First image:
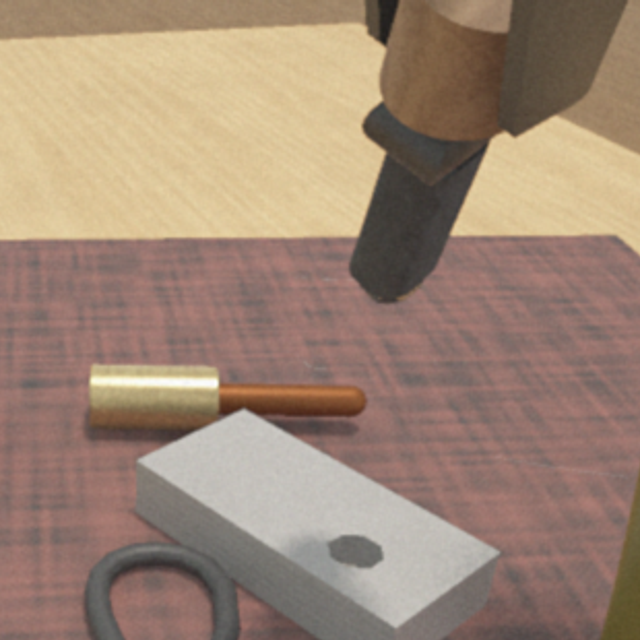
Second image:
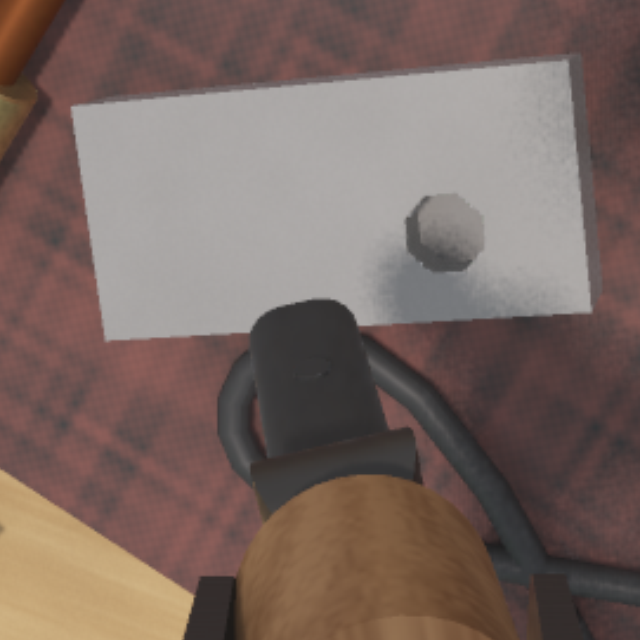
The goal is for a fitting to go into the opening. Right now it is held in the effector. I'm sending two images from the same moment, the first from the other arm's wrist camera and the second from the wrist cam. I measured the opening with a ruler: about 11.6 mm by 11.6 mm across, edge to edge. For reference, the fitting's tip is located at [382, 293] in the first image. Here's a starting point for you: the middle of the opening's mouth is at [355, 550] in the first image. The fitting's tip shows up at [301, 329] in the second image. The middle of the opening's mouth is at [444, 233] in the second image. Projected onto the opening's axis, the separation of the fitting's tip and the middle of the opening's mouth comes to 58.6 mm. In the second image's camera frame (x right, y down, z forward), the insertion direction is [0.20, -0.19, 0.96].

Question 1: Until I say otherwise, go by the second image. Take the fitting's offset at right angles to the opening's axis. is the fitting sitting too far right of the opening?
no

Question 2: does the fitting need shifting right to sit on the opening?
yes

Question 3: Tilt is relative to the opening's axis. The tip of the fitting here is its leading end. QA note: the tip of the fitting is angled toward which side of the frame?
Left

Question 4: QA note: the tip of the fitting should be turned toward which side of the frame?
Right

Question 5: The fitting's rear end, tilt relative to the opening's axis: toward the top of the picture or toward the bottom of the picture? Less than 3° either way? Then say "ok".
Down

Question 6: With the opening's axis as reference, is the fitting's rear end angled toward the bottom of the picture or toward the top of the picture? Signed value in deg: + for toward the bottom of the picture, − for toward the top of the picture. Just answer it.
15

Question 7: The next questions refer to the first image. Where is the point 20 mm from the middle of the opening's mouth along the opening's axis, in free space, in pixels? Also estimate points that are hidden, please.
[369, 474]

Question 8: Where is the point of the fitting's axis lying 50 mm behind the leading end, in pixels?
[463, 79]

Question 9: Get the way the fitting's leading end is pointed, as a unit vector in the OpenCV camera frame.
[-0.05, 0.46, 0.88]

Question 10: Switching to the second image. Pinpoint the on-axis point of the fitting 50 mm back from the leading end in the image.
[366, 609]

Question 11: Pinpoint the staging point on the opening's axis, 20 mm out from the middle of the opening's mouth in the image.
[414, 260]

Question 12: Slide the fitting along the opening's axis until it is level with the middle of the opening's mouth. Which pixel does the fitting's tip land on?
[416, 235]

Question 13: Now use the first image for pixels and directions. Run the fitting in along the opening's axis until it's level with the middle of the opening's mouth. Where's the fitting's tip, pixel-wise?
[340, 540]
